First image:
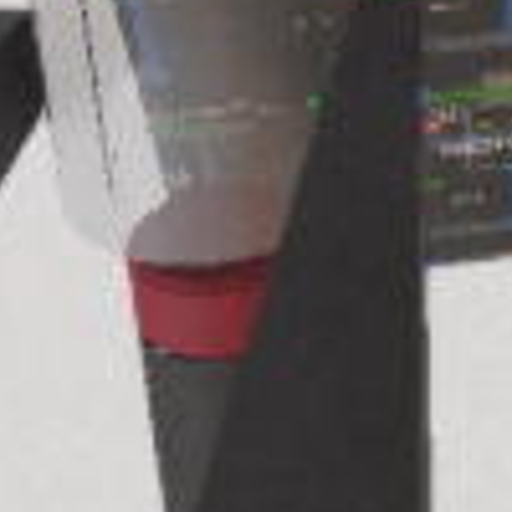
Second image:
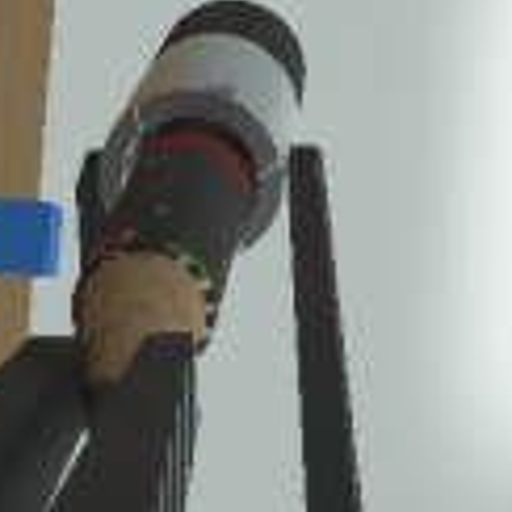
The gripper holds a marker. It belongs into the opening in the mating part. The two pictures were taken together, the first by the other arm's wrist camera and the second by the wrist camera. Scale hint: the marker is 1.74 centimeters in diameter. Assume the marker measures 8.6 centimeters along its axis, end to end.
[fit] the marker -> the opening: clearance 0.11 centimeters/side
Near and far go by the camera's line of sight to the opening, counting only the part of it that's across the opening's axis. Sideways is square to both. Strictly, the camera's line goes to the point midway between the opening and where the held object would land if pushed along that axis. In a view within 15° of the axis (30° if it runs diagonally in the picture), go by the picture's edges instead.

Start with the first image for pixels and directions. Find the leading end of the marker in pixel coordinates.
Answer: (219, 230)

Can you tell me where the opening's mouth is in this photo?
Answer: (218, 170)

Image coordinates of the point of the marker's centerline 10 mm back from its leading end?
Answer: (230, 316)

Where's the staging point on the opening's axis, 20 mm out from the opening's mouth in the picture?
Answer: (240, 344)

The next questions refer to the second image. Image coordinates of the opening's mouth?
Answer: (191, 179)

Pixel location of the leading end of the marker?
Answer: (190, 187)

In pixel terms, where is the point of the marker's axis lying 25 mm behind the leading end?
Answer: (170, 241)

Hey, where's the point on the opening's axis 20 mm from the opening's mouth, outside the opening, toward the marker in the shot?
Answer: (175, 220)

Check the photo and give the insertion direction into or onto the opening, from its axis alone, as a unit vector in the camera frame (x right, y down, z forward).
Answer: [-0.05, -0.29, 0.95]

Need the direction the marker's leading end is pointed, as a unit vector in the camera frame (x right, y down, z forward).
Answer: [-0.05, -0.29, 0.95]

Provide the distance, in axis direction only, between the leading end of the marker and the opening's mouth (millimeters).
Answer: 7 mm

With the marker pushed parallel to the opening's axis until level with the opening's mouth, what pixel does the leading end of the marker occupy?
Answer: (195, 173)

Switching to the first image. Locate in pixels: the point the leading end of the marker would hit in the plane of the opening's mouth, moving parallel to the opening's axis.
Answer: (211, 165)

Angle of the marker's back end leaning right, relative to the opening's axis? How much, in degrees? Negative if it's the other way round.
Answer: 0

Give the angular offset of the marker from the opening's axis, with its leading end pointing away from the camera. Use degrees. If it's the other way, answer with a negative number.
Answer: 0

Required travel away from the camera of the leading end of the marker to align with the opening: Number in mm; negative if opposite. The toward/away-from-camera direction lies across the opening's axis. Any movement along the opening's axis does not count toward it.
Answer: -1
